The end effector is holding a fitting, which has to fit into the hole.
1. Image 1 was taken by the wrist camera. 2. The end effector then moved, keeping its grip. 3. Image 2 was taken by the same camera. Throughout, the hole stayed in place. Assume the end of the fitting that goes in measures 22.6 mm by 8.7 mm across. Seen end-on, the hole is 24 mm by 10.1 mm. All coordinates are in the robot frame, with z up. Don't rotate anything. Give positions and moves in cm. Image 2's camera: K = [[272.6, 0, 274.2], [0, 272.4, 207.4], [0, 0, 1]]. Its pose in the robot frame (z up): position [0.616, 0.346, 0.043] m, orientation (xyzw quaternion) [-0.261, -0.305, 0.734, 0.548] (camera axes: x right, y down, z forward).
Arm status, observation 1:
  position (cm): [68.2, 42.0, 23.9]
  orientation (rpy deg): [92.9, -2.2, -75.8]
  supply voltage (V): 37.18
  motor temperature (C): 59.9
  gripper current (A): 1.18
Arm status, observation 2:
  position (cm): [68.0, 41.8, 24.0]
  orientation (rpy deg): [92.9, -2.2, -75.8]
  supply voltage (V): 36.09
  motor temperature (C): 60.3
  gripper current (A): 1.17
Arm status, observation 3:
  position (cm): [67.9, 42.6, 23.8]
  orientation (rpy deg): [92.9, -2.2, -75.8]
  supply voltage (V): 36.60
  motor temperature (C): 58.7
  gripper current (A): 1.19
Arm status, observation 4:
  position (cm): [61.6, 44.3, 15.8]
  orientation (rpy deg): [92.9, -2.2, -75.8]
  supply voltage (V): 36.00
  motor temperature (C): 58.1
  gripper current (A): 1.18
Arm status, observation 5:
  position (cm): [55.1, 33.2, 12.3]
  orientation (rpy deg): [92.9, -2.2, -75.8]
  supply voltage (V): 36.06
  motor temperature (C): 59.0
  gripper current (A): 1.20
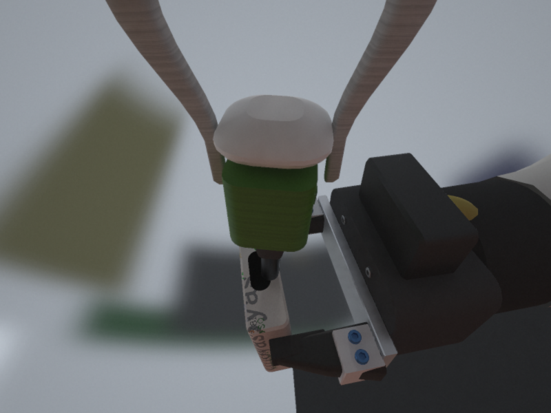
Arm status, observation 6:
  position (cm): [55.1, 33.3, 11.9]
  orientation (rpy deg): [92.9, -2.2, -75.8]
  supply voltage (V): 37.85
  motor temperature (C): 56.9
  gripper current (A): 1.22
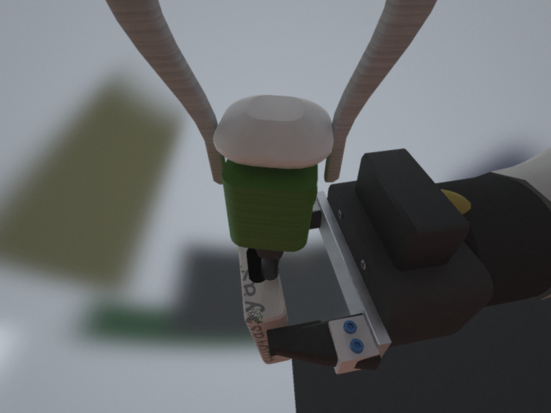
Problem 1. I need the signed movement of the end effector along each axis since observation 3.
[-12.8, -9.3, -11.9]
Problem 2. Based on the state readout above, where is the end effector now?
[55.1, 33.3, 11.9]
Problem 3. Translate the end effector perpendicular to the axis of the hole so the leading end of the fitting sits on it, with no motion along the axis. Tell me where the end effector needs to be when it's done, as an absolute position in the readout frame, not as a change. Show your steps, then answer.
Now at [55.1, 33.3, 11.9]
Move by [0.1, -0.8, 0.2]
x: 55.1 + 0.1 = 55.2
y: 33.3 - 0.8 = 32.5
z: 11.9 + 0.2 = 12.1
So: [55.2, 32.5, 12.1]
